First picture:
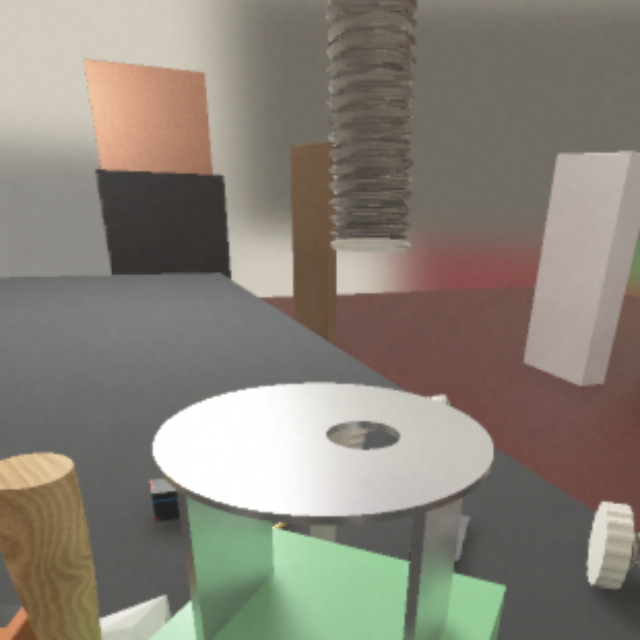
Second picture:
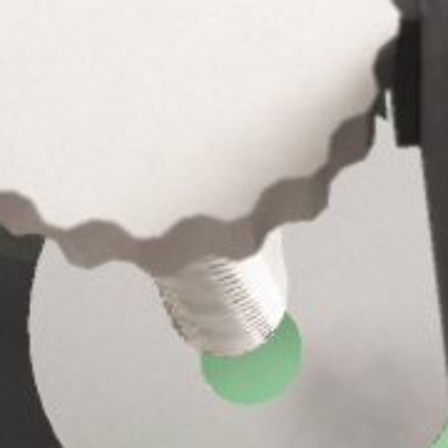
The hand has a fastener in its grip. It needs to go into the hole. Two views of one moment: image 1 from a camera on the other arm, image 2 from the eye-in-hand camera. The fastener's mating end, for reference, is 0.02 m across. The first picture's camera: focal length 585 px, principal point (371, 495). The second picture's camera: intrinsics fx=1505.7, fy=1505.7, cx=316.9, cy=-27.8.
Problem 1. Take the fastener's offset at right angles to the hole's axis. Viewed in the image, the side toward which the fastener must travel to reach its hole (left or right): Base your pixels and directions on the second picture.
Left
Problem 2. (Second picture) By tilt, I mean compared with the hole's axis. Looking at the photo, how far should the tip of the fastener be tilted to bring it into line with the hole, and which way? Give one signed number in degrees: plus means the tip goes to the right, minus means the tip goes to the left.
9°
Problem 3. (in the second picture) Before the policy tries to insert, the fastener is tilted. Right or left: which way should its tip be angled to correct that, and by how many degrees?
Right, 9 degrees
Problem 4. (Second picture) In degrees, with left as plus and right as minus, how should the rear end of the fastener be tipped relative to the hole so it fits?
+9°
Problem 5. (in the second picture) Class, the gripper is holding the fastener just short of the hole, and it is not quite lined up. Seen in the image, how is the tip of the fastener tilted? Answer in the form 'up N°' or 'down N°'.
down 2°
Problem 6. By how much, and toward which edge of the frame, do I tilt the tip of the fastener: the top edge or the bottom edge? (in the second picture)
2° toward the top edge
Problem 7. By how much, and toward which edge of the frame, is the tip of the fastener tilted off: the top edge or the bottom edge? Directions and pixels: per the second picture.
2° toward the bottom edge
